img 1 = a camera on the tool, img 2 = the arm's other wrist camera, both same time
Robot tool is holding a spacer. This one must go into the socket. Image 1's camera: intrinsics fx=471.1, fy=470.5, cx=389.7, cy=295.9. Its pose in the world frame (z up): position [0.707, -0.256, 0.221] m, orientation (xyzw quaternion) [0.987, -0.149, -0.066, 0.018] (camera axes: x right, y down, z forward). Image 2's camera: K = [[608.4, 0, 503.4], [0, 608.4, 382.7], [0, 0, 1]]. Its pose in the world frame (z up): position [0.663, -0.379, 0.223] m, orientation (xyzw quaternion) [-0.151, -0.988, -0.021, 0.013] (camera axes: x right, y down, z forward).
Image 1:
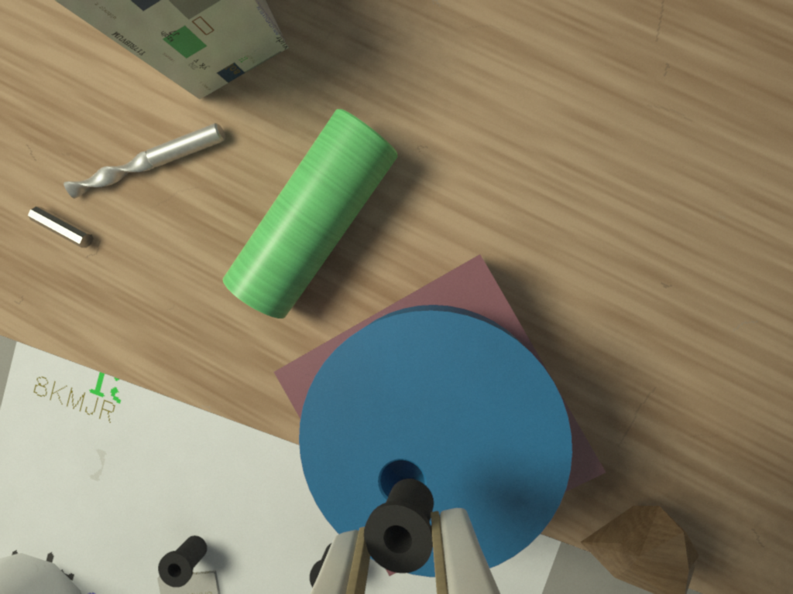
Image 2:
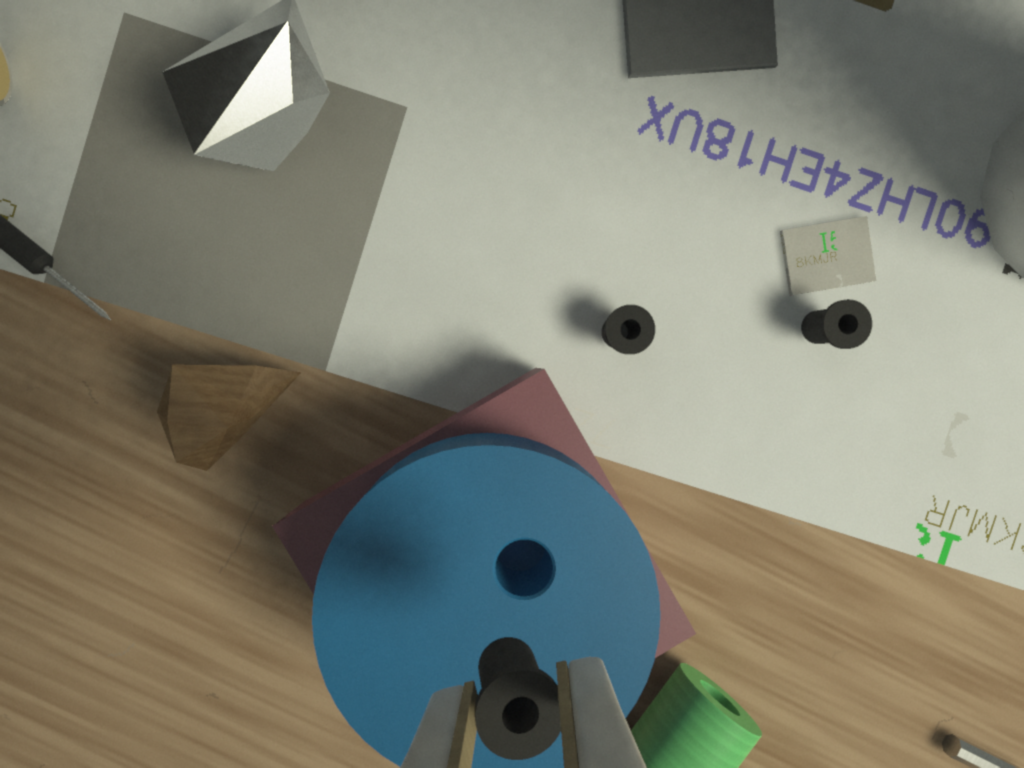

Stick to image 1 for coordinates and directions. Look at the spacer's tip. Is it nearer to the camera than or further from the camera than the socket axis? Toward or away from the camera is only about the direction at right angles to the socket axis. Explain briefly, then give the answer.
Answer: Image 1: tip at (411, 500), socket at (402, 482)
Image 2: tip at (506, 665), socket at (524, 568)
Let g be the gap along the axis, d the offset away from image 1's camera, and s the offset to the right in image 1
s ≈ 3.9 mm
In image 1 it looks 3.9 mm out along the axis: 0.43 g + 0.9 d - 0.02 s = 3.9
In image 2 it looks 18.9 mm out along the axis: 0.33 g - 0.88 d - 0.35 s = 18.9
Solving: g = 32.2 mm, d = -11.0 mm
Final answer: nearer
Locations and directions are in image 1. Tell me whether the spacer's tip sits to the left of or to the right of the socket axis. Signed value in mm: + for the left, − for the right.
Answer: -3.9
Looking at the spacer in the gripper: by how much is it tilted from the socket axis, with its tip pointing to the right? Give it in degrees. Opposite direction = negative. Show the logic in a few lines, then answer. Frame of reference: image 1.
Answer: Tip at (411, 500)
10 mm back along its center line: (404, 519)
If it were straight, that would be at (408, 519)
The difference has a component of 3.7 px to the left
At about 3.92 px/mm, that's 3.7 / 3.92 = 0.9 mm
Its tail end leans asin(0.9 / 10) = 5° that way, so its tip points to the right
Final answer: 5
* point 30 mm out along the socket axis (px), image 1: (391, 529)
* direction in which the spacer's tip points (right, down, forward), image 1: [0.22, -0.06, 0.97]
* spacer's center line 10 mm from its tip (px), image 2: (513, 689)
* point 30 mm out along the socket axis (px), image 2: (533, 615)
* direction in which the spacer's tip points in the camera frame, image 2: [-0.13, -0.03, 0.99]
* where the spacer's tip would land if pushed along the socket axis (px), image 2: (502, 605)
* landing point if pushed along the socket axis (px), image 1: (419, 455)
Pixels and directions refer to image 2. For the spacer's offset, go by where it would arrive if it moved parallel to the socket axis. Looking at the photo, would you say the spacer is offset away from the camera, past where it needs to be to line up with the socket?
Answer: Yes
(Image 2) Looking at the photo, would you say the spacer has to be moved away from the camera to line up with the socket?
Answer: No
